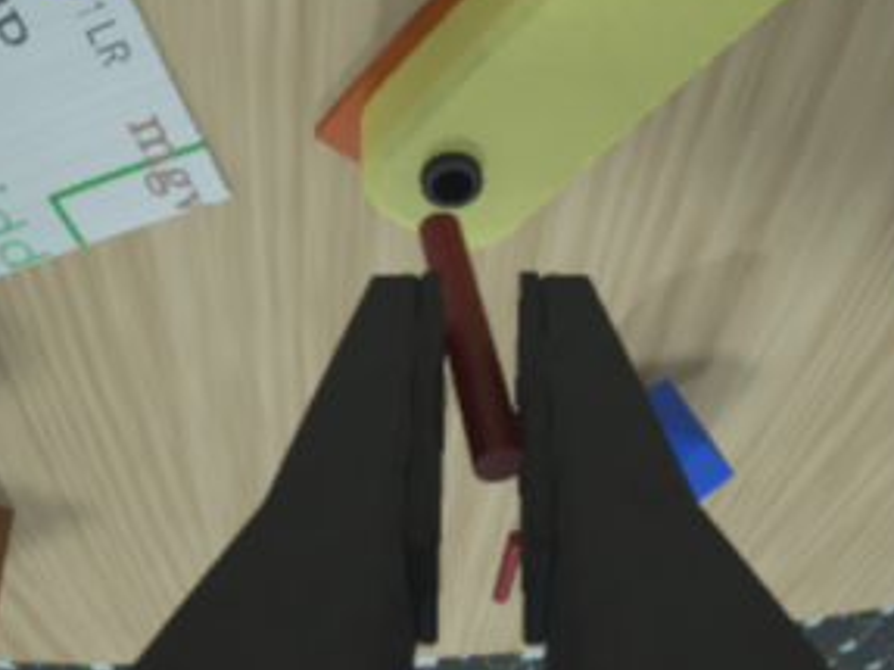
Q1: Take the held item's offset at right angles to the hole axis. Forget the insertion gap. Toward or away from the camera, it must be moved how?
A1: Away from the camera
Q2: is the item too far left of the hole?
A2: yes
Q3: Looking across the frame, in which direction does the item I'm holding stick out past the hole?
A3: To the left.
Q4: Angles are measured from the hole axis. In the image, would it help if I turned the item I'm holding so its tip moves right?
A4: Yes
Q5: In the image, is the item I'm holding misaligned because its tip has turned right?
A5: No
